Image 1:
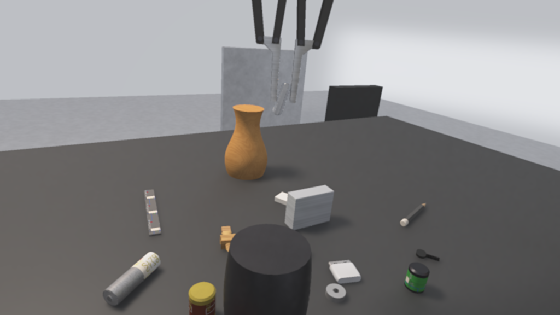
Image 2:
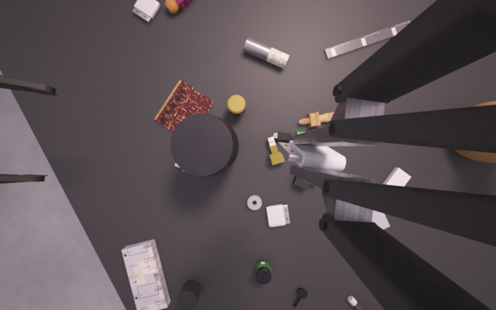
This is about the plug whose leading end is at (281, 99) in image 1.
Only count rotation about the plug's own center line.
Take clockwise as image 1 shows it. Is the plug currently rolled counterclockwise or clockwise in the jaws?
clockwise
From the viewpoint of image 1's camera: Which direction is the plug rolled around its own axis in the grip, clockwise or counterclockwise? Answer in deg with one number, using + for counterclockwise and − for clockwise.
-15
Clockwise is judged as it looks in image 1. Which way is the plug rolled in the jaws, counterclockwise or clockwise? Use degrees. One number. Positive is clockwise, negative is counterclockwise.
15
